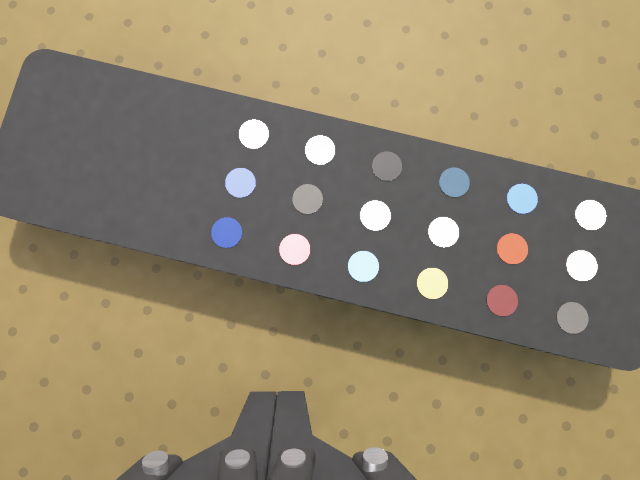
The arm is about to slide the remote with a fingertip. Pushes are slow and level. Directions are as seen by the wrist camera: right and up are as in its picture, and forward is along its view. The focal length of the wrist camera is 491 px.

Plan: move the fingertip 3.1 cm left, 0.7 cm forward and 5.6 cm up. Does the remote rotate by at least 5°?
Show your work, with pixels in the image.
The push goes from (278, 417) to (158, 189).
In the image, it goes mostly up.
The center of mass is at (324, 210).
The push's line passes left of the center of mass.
Pushing up, left of the center of mass, turns it clockwise.
Answer: Yes
